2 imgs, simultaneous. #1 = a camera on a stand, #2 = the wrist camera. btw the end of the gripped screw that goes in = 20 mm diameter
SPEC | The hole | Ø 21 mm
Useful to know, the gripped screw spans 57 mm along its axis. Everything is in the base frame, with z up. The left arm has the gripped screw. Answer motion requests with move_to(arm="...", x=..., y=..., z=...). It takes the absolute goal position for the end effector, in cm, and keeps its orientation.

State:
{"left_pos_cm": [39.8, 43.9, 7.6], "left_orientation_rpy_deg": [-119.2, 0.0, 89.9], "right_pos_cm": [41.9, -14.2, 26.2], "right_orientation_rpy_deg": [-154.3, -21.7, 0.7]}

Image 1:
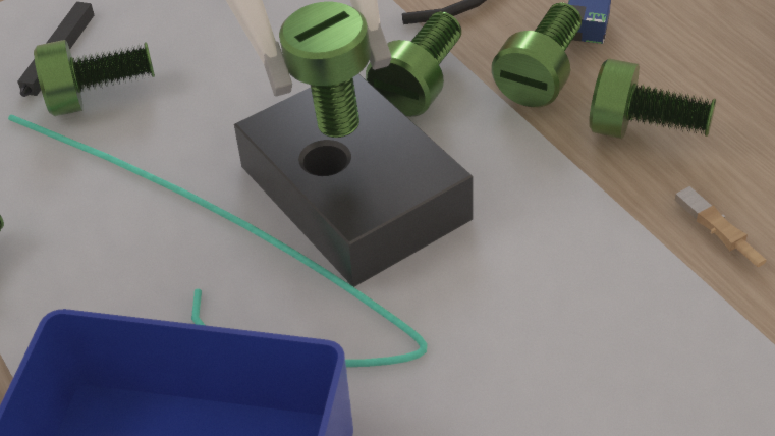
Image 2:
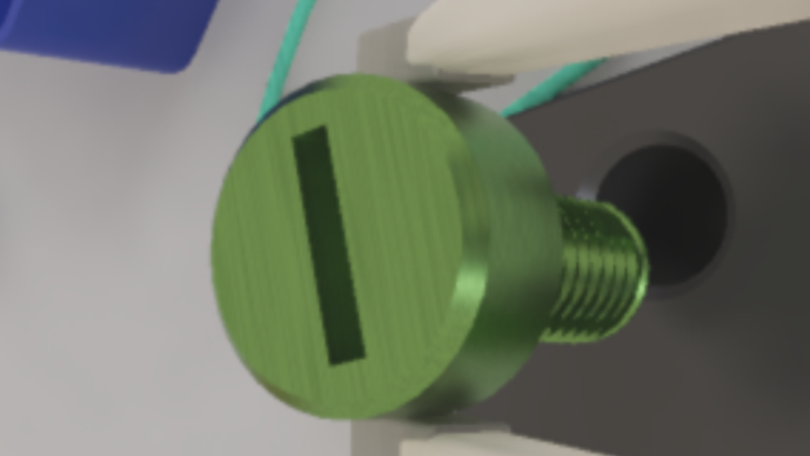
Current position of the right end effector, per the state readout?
[41.9, -14.2, 26.2]
